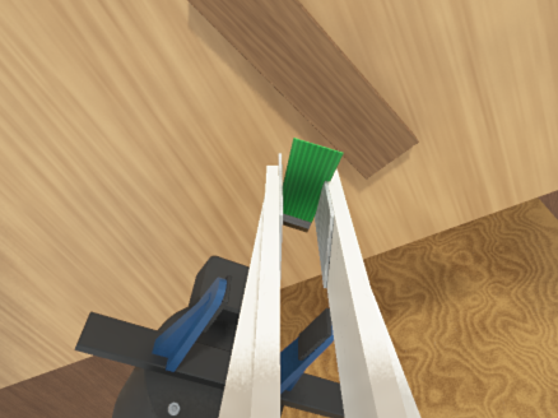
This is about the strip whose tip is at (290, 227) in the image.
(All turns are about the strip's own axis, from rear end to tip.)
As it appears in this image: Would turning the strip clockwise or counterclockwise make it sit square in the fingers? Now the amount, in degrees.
16.3 degrees counterclockwise
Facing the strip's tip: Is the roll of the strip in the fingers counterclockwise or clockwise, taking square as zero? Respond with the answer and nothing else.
Counterclockwise
